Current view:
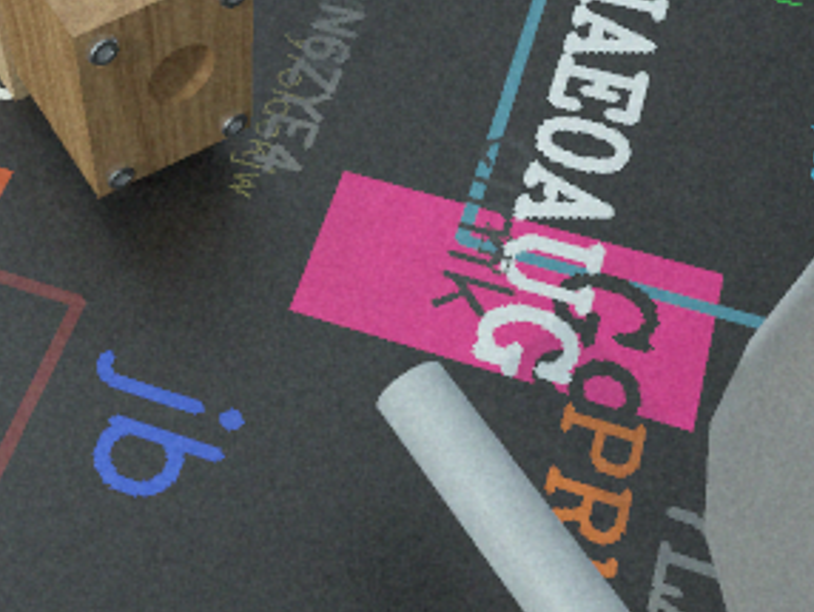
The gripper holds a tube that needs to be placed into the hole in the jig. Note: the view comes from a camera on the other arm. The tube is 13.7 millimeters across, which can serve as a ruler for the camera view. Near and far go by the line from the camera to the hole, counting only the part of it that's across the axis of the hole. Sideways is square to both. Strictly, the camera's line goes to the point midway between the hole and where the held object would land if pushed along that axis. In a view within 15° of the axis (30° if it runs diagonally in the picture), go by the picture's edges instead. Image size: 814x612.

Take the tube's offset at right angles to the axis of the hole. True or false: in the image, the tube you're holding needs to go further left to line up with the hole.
False

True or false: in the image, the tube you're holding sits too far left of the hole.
True
